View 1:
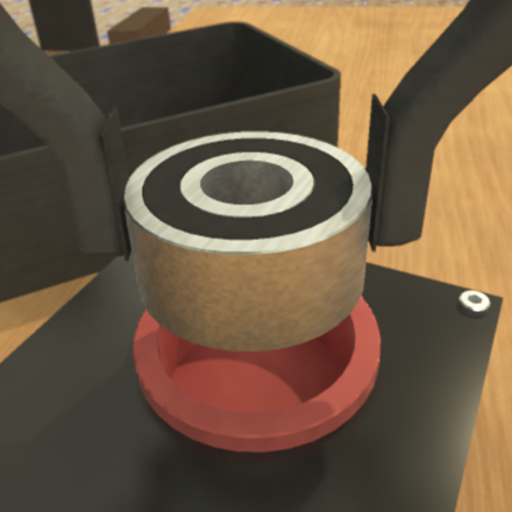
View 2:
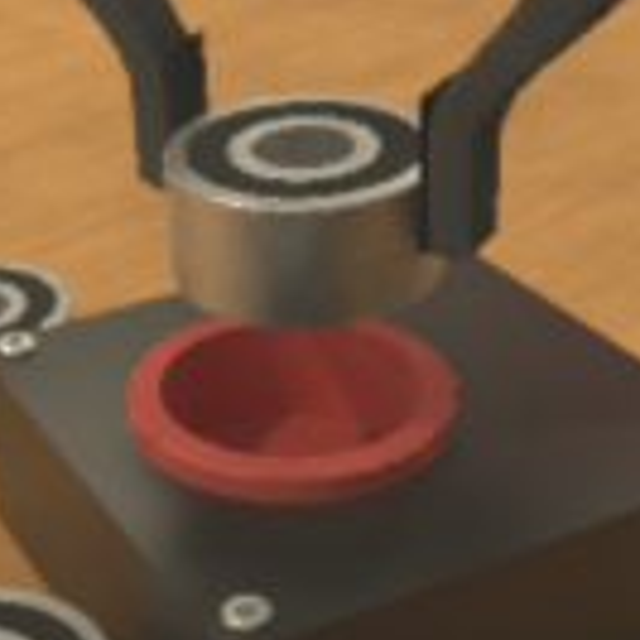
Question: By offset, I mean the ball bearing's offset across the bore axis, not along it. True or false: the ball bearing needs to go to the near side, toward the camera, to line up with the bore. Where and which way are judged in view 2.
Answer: True
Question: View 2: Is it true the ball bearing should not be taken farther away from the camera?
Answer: Yes
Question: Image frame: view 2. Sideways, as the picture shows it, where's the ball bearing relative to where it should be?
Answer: Too far right
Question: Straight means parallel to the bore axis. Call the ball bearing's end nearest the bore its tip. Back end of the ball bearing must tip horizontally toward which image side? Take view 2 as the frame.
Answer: Right
